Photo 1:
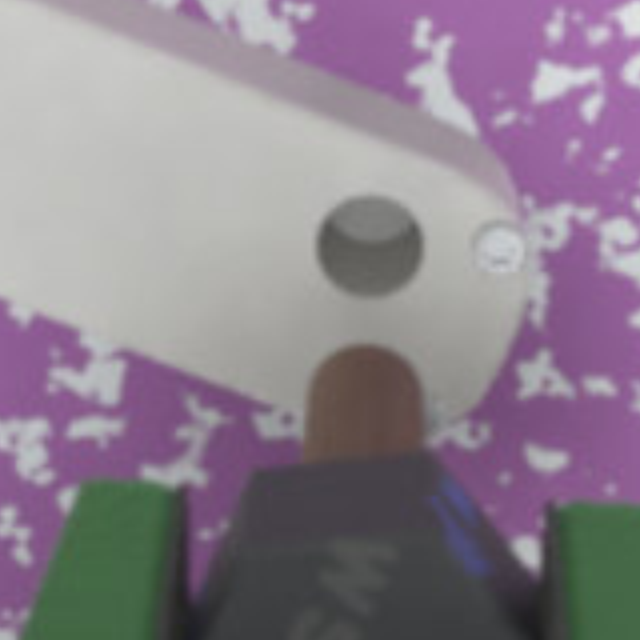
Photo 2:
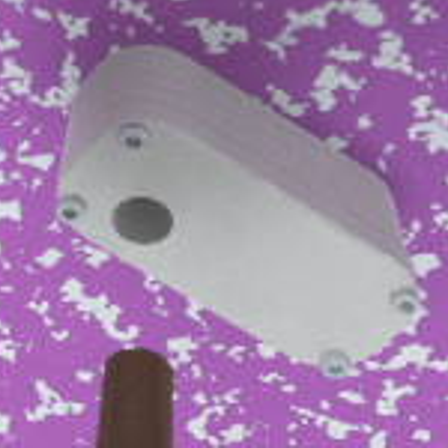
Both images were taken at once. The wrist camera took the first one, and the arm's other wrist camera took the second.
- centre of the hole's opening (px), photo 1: (370, 247)
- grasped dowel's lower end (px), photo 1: (365, 398)
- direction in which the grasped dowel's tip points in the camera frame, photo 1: [0.07, -0.30, 0.95]
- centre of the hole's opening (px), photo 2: (142, 221)
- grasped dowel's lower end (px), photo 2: (138, 373)
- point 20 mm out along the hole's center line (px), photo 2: (136, 327)
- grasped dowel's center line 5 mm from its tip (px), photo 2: (136, 409)
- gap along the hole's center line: 30.4 mm
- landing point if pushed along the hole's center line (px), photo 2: (147, 202)
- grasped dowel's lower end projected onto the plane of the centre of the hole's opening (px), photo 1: (370, 288)
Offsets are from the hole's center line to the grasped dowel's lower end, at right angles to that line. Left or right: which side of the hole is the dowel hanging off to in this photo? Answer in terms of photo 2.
right
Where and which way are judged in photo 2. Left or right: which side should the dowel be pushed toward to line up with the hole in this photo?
left
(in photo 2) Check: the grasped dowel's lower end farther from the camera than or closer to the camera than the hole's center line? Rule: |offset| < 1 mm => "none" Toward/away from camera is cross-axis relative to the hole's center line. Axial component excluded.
closer
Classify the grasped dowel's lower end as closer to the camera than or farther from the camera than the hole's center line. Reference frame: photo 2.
closer
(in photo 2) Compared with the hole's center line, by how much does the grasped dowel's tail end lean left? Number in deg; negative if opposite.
1
